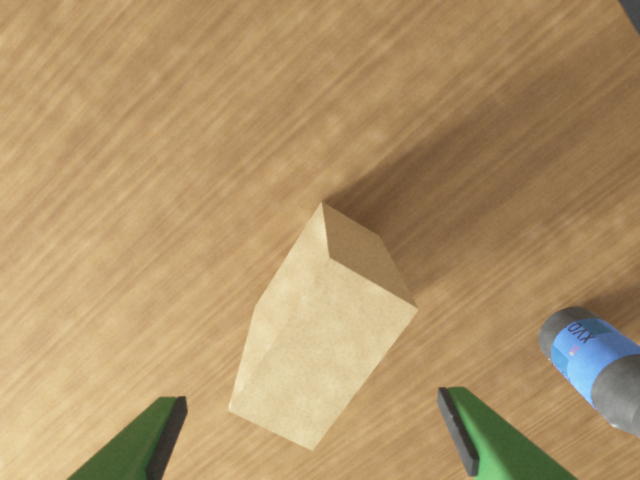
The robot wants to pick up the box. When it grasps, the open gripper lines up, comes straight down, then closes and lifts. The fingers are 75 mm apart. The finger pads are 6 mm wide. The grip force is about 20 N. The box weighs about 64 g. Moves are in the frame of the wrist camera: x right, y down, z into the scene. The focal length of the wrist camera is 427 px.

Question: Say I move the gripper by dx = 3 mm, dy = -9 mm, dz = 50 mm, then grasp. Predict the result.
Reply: It's held firmly, and lifts cleanly.
